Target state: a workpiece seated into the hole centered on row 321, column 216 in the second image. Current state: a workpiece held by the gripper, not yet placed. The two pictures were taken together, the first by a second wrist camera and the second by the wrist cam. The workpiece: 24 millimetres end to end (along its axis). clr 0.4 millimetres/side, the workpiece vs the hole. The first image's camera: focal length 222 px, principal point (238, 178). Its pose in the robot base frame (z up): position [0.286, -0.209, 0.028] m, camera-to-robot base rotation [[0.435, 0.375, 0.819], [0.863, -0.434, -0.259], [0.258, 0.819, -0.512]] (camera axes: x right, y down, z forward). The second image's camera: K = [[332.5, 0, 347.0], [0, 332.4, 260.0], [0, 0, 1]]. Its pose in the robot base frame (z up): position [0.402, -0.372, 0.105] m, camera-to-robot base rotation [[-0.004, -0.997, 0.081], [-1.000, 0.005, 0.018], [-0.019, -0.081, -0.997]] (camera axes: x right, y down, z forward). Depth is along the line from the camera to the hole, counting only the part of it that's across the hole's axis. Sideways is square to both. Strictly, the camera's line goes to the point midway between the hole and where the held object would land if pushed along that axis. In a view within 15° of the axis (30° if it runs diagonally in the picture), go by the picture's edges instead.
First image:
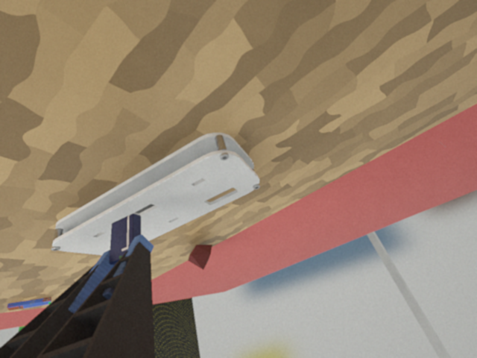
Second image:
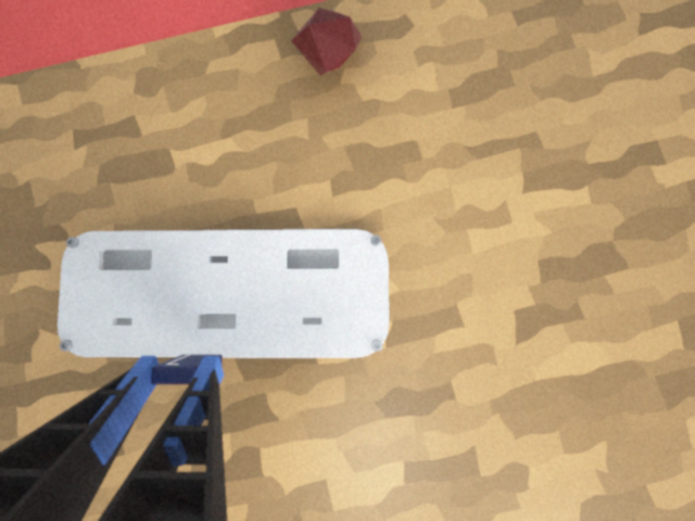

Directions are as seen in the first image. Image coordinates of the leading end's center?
(126, 218)

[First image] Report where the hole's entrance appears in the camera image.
(144, 210)

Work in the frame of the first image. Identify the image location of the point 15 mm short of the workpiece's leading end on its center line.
(125, 244)

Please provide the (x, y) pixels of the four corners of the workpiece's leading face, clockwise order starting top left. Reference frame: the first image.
(112, 222), (133, 212), (139, 215), (120, 224)

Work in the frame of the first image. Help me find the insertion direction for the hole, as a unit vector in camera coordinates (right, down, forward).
[-0.26, -0.82, 0.51]

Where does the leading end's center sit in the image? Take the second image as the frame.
(202, 361)

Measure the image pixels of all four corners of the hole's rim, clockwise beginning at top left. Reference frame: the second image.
(197, 313), (236, 313), (235, 329), (197, 329)

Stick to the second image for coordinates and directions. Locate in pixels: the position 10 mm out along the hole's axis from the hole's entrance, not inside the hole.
(207, 323)

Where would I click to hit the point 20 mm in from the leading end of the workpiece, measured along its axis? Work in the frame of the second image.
(179, 373)

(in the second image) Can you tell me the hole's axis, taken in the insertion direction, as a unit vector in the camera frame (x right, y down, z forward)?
[0.02, 0.08, 1.00]

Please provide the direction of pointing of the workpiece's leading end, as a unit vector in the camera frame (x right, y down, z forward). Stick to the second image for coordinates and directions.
[-0.03, 0.09, 1.00]

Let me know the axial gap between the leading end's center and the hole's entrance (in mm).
10.3 mm

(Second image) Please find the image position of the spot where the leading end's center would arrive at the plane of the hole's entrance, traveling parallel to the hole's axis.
(212, 356)

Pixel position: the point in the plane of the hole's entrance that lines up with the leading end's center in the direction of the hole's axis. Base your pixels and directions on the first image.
(126, 203)

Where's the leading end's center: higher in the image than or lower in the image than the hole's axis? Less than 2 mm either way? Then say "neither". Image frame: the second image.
Lower

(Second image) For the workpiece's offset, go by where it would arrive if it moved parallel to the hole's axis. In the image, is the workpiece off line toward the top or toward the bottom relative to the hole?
Toward the bottom

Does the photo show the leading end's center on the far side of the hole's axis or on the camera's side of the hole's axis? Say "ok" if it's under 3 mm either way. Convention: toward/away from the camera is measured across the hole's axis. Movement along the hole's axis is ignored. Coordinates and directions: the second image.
Far side

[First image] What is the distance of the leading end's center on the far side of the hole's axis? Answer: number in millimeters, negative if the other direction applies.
-11.5

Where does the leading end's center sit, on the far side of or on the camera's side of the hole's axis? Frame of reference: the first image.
Camera's side
